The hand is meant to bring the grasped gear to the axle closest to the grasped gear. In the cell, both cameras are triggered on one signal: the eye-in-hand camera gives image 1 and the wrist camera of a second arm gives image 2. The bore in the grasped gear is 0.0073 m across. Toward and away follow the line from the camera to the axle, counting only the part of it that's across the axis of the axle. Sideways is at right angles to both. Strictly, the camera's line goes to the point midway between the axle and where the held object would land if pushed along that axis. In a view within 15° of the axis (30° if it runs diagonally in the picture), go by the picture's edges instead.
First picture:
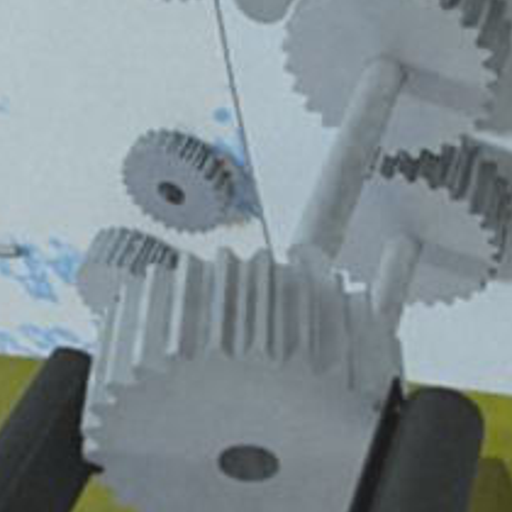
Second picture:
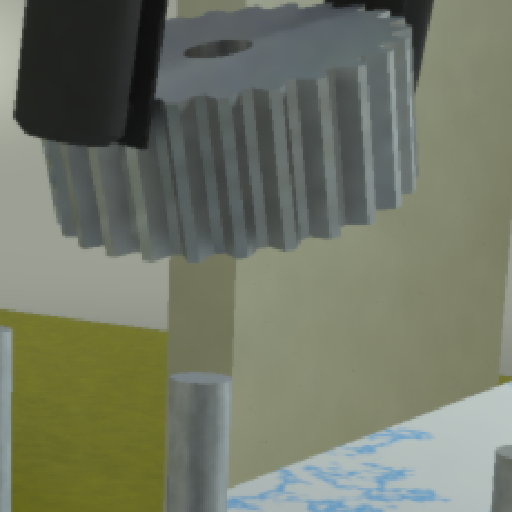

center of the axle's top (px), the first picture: [309, 259]
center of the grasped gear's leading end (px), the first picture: [250, 364]
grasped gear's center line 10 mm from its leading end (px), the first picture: [248, 425]
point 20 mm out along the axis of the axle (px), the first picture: [266, 372]
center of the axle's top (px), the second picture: [201, 377]
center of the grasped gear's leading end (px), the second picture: [234, 191]
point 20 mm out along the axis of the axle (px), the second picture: [207, 200]
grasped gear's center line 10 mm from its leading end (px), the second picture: [224, 102]
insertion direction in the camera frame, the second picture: [-0.03, 0.98, 0.20]
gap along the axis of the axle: 21.1 mm
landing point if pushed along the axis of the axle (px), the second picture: [227, 380]
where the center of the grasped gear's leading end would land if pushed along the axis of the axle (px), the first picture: [297, 244]

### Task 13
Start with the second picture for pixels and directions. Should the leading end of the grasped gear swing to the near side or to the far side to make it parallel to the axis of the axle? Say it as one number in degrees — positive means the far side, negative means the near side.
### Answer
-17

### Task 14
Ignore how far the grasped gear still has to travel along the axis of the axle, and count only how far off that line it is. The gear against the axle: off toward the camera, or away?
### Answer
toward the camera

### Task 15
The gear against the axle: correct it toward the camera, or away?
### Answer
away

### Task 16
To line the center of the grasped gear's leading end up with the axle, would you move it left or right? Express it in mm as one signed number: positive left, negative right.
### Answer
+3.0

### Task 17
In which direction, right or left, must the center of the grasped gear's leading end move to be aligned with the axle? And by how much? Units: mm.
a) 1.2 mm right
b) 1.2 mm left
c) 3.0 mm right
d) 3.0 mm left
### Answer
d

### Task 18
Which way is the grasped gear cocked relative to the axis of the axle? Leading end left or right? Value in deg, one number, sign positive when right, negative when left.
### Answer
+9

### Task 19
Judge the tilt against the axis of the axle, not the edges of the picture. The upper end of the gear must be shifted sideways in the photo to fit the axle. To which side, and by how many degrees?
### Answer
Right, 9°

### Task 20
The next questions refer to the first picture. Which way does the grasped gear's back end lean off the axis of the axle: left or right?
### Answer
right

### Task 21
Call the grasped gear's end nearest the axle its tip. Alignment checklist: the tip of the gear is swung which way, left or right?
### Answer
left

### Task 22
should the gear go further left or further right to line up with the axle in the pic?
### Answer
further right

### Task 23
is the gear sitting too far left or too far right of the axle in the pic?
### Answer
too far left
